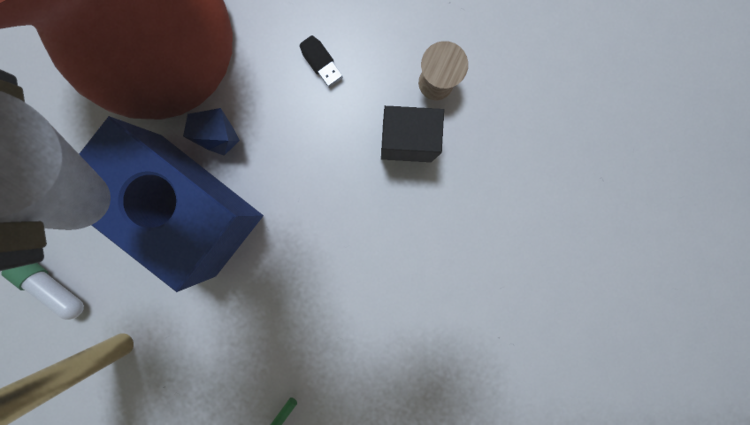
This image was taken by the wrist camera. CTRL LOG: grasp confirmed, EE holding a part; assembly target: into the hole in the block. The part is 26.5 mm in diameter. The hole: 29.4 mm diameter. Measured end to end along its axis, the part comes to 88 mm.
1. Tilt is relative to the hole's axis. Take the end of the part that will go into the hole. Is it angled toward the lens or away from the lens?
Away from the lens
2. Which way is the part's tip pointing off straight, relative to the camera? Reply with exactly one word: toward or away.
away
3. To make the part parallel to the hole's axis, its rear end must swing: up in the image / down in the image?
down
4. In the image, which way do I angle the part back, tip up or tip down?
Tip up
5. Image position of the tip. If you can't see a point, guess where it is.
(69, 197)
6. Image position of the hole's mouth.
(147, 201)
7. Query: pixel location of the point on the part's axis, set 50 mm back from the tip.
(31, 180)
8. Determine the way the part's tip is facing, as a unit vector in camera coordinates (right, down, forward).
[-0.53, 0.06, 0.84]
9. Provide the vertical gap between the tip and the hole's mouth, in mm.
48.4 mm
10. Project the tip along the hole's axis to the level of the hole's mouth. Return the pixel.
(148, 201)
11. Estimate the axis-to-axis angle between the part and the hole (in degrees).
32.3°
